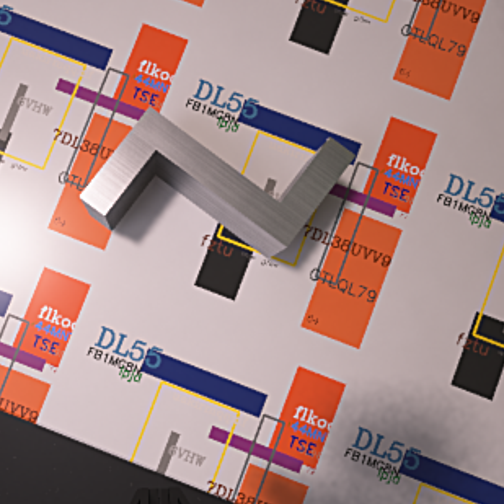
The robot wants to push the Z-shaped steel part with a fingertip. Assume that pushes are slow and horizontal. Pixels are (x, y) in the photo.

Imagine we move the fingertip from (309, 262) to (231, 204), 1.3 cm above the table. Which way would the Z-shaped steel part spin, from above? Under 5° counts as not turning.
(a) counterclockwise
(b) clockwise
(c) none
c
